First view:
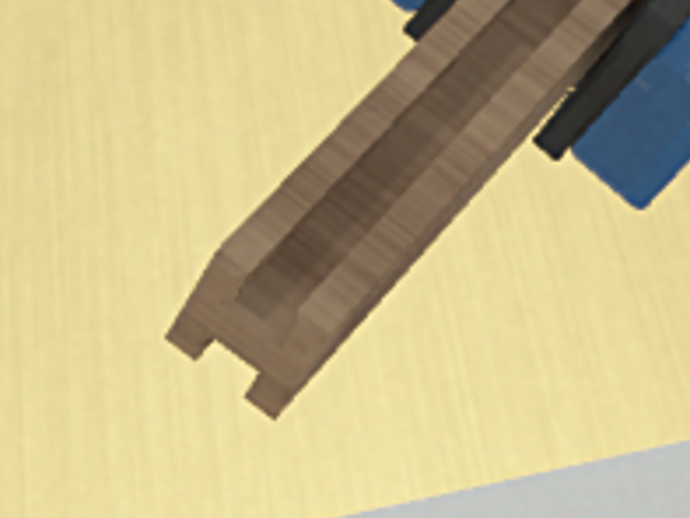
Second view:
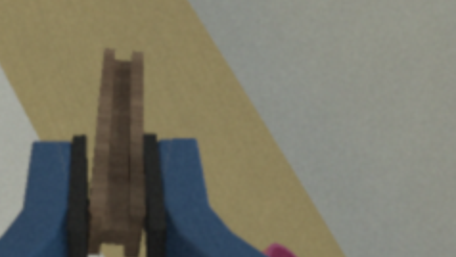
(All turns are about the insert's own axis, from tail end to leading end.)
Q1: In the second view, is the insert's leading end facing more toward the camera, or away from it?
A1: away

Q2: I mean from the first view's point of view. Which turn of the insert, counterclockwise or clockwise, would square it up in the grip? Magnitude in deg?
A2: clockwise, 7°

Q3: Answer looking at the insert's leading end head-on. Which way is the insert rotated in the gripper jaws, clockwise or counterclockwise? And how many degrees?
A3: counterclockwise, 7°

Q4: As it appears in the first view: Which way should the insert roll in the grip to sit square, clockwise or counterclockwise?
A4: clockwise
